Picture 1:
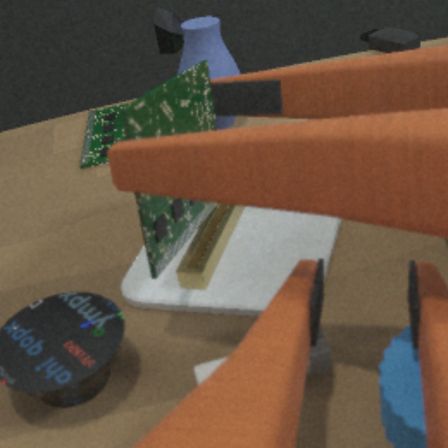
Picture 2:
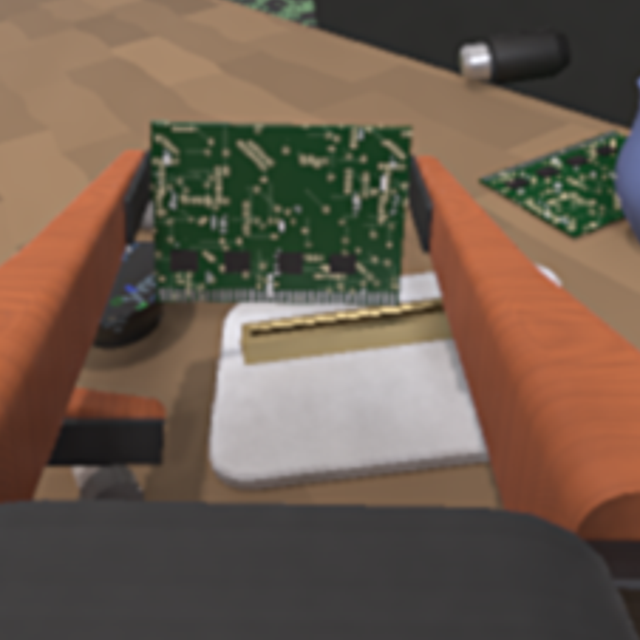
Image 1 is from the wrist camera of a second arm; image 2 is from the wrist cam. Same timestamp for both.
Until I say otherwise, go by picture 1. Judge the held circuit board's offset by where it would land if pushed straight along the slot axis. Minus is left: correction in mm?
11.3 mm
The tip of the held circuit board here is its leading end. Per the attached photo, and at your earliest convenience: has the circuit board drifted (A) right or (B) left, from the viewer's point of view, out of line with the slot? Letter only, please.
B
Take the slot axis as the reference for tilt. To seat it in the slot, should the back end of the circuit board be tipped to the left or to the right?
left
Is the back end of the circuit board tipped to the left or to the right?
right
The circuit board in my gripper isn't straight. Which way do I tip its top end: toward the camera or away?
Toward the camera.
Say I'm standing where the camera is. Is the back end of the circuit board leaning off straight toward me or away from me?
Away
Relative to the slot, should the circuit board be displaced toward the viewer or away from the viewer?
Away from the viewer
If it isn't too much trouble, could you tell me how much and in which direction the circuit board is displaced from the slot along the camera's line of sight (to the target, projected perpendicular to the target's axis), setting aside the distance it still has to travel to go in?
22.8 mm toward the camera
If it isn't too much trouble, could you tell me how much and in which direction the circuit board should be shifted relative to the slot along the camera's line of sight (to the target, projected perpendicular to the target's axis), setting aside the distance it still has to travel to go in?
22.8 mm away from the camera
